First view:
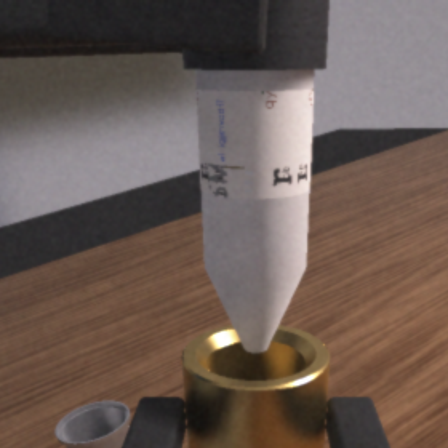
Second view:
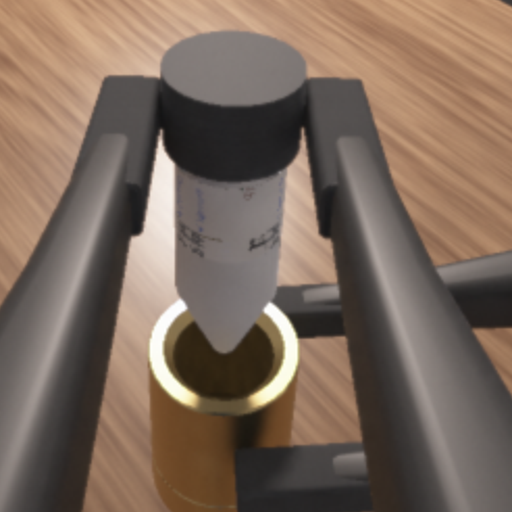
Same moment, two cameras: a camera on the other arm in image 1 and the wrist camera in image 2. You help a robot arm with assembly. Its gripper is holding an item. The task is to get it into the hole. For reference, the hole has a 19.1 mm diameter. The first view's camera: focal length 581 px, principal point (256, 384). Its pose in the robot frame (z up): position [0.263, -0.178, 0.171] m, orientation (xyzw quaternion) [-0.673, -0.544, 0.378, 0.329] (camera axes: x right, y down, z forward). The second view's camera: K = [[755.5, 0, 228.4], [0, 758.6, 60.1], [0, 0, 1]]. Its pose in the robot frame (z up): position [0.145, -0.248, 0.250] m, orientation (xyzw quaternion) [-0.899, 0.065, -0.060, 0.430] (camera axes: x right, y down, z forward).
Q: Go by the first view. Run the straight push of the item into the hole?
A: Yes. It's lined up and straight, so guide it straight in.
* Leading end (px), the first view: (255, 347)
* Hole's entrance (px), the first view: (255, 351)
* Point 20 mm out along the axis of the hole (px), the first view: (255, 248)
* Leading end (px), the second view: (224, 342)
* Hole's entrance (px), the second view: (223, 345)
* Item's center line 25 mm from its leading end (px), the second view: (227, 242)
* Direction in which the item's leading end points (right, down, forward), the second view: [-0.03, 0.86, 0.50]
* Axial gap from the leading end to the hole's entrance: 0.0009 m
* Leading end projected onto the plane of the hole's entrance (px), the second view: (223, 346)
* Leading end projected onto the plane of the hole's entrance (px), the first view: (255, 351)
